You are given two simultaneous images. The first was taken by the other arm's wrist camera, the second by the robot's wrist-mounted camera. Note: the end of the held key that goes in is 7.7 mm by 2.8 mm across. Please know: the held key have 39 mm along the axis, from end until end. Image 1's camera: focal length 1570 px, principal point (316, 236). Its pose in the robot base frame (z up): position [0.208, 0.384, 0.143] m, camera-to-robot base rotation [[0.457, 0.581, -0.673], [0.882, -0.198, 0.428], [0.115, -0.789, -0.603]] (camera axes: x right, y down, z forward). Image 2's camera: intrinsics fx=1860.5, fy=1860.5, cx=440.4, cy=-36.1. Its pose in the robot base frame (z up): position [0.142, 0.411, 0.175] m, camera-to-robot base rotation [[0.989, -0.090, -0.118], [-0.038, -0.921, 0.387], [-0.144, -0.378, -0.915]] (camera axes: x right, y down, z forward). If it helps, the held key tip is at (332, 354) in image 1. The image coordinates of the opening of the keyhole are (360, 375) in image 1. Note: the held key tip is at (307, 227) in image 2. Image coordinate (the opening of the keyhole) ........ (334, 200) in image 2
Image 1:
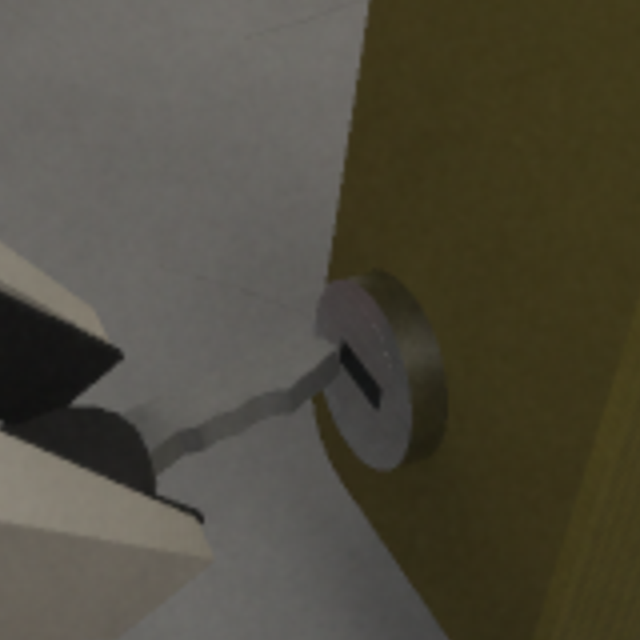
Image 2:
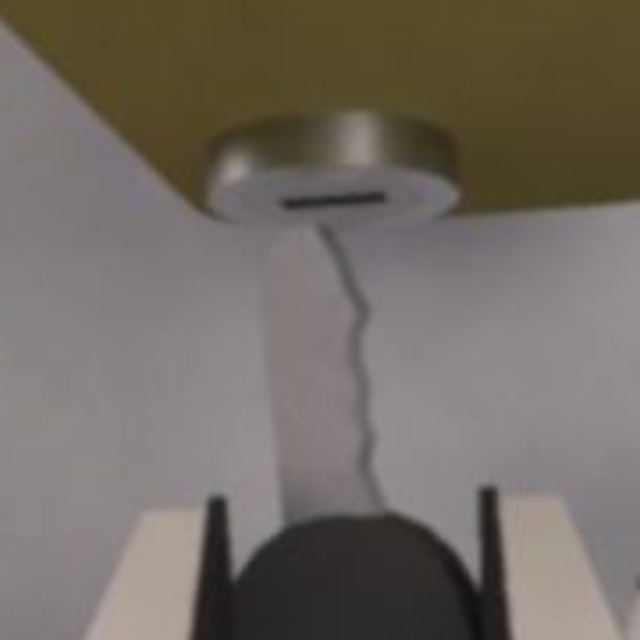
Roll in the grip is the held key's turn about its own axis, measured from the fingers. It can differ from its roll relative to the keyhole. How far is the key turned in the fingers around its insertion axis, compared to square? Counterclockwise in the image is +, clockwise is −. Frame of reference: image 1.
21.6°
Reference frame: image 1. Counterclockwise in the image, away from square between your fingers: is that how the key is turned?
Yes
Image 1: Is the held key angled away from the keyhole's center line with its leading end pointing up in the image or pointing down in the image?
Up
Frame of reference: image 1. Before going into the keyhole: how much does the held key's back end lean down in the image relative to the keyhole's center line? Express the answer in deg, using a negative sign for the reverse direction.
10.0
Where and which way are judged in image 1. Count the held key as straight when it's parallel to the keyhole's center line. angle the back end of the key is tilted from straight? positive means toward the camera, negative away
-5.5°
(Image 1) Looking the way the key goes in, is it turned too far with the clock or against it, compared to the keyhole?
Against it
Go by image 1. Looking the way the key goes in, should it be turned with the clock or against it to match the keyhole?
With it
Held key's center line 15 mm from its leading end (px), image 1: (193, 420)
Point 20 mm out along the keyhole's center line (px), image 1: (167, 427)
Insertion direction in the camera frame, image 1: [0.88, -0.20, 0.43]
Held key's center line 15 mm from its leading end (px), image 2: (331, 436)
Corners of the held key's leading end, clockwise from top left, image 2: (285, 229), (314, 224), (329, 225), (301, 230)
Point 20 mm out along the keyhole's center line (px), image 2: (338, 475)
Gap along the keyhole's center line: 2.5 mm
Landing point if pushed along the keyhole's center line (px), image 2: (307, 194)
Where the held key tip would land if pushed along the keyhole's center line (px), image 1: (355, 348)
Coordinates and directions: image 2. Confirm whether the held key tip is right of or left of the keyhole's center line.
Left
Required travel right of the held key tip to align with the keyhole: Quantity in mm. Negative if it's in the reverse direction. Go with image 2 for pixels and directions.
2.0
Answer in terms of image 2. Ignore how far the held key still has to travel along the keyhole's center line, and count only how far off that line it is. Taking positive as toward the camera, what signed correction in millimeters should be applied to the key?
-1.7 mm
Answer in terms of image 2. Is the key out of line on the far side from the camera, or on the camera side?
On the camera side, 1.7 mm.
